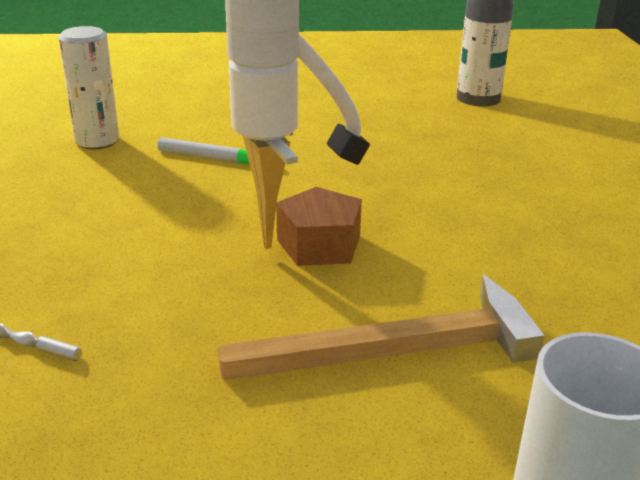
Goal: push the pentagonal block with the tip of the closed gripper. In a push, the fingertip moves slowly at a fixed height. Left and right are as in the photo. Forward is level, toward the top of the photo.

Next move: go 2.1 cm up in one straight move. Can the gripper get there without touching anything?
Yes.
